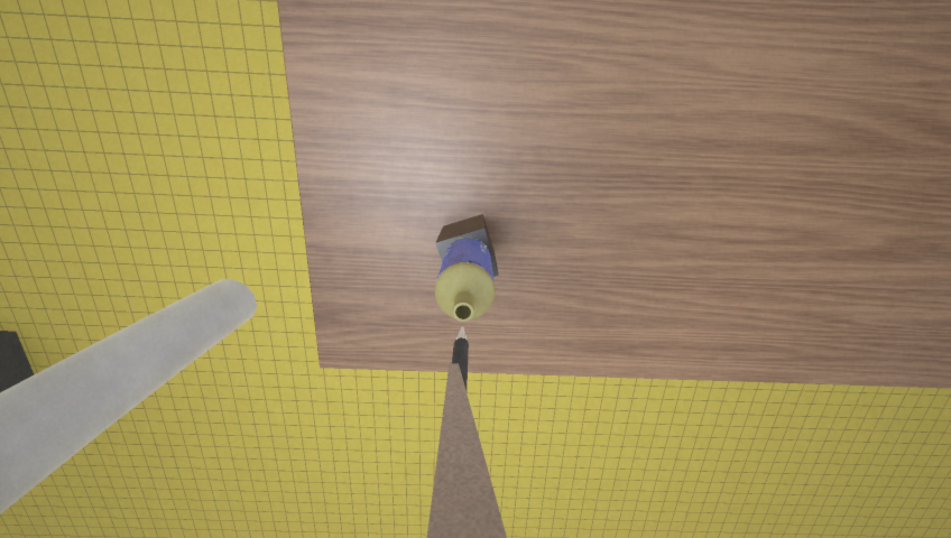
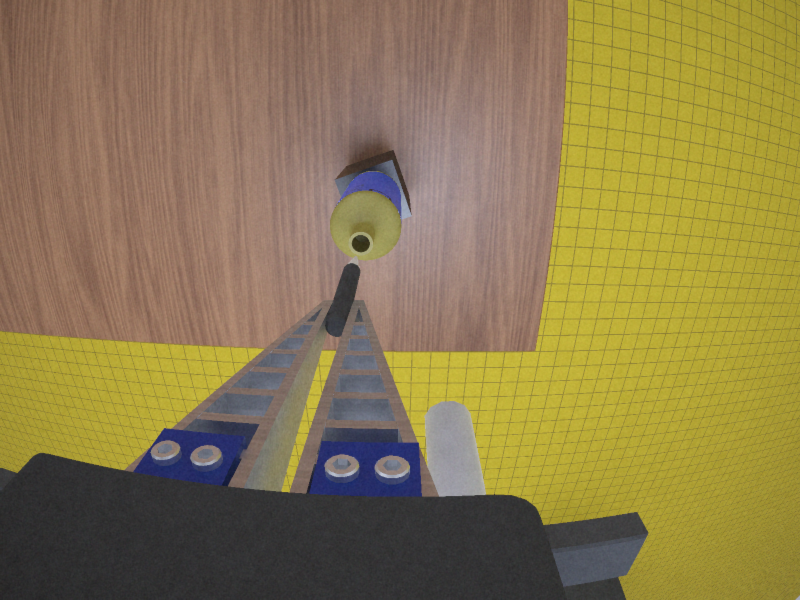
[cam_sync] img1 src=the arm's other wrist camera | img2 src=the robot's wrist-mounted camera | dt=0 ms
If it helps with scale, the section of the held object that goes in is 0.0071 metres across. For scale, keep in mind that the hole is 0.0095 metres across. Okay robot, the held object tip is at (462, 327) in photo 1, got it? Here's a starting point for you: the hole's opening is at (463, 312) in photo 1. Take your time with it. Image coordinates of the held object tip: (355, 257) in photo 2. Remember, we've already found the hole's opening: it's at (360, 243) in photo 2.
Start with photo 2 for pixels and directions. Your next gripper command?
It's lined up and straight, so push it straight in.
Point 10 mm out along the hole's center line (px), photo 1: (462, 319)
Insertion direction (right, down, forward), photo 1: [-0.01, -0.33, 0.95]
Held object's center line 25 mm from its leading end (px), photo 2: (350, 276)
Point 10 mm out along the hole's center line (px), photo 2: (359, 249)
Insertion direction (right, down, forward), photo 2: [0.01, -0.41, 0.91]
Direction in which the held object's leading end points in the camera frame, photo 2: [0.01, -0.41, 0.91]
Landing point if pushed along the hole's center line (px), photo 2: (359, 243)
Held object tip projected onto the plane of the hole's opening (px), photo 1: (463, 311)
